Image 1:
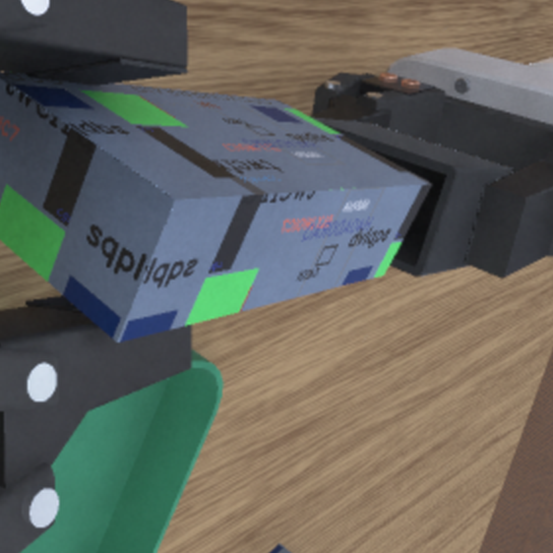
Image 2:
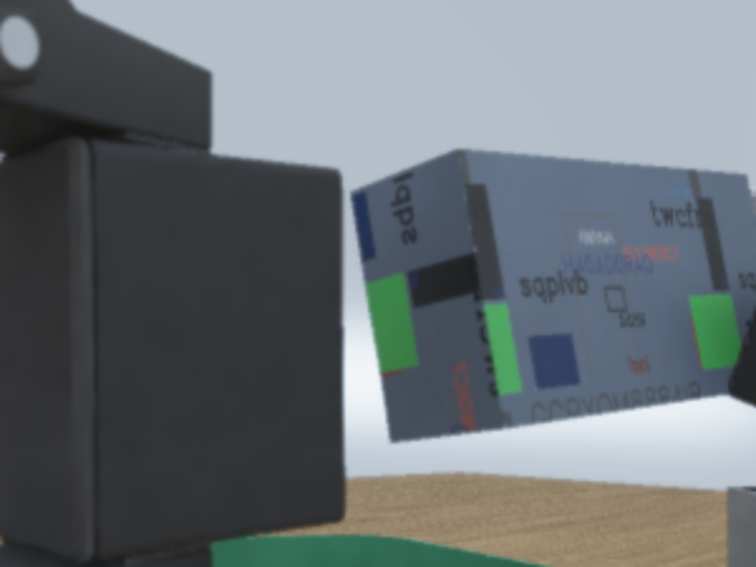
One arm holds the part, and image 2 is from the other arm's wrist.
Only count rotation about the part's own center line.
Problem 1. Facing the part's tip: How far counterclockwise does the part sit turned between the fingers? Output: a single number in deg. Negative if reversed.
+29

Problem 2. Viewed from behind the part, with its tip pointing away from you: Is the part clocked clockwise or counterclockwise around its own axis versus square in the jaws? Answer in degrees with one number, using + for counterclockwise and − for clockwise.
-29
